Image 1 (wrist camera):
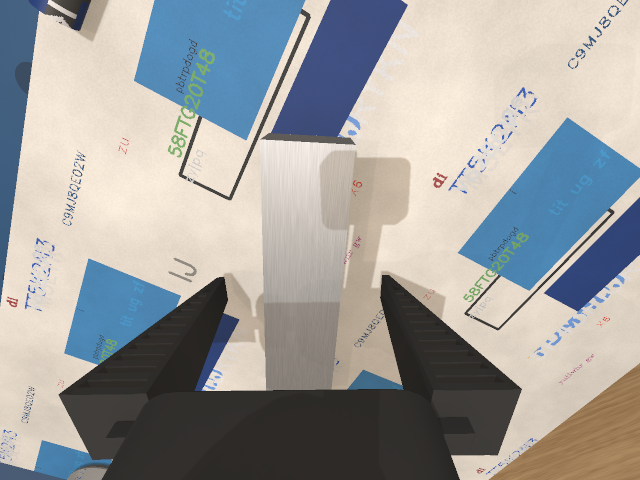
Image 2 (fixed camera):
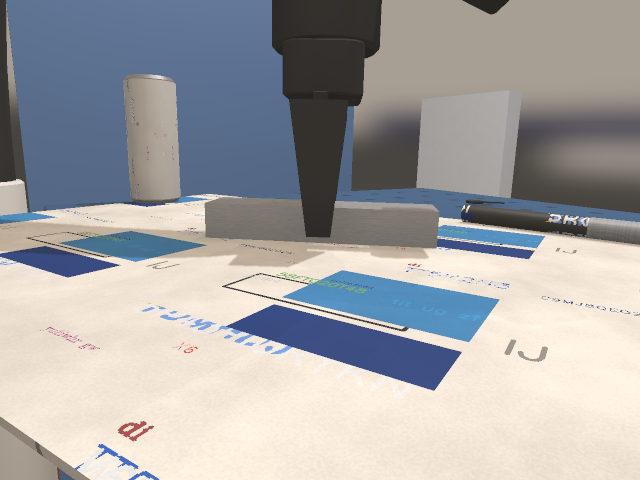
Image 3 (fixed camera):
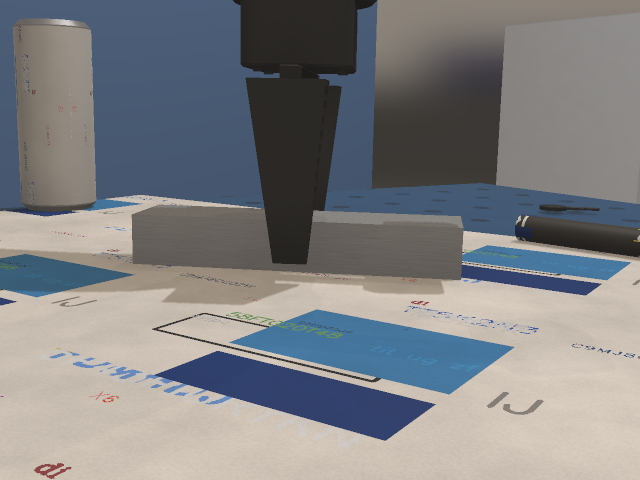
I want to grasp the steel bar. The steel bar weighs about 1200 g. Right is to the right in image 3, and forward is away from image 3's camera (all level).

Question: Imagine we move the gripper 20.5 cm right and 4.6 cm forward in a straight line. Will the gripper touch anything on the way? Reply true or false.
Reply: true
